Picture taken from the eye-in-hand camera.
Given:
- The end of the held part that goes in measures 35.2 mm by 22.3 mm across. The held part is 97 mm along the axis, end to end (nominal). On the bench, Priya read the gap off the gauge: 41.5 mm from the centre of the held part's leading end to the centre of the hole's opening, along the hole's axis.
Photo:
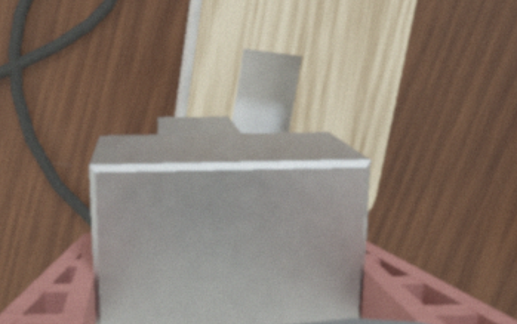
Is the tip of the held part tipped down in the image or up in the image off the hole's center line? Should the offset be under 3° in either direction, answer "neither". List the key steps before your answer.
Tip at x=193, y=170
50 mm back along its center line: x=207, y=218
If it were straight, that would be at x=206, y=217
The difference has a component of 0.1 px down in the image
At about 3.84 px/mm, that's 0.1 / 3.84 = 0.0 mm
Its tail end leans asin(0.0 / 50) = 0° that way
Final answer: neither

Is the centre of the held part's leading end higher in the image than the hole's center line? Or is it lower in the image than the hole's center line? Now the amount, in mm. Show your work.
Tip at x=193, y=170, hole at x=265, y=99
Gap along the axis ≈ 41.5 mm
Pushed straight in, it lands at x=186, y=145
Its miss has a component of 45.7 px down in the image
Scale that way ≈ 2.61 px/mm
Offset = 45.7 / 2.61 = 17.5 mm
Final answer: 17.5 mm lower

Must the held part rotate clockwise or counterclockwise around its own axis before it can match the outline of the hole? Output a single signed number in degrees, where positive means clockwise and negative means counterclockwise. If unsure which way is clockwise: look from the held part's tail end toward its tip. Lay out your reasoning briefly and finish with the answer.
Across its tip, its midline runs from x=158, y=171 to x=227, y=170
Matched to the hole, that would run from x=158, y=166 to x=227, y=174
So it's rolled about 8° counterclockwise
Final answer: 8
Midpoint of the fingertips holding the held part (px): x=213, y=241
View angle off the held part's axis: 14°
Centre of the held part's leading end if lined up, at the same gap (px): x=288, y=116
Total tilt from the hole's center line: 0°
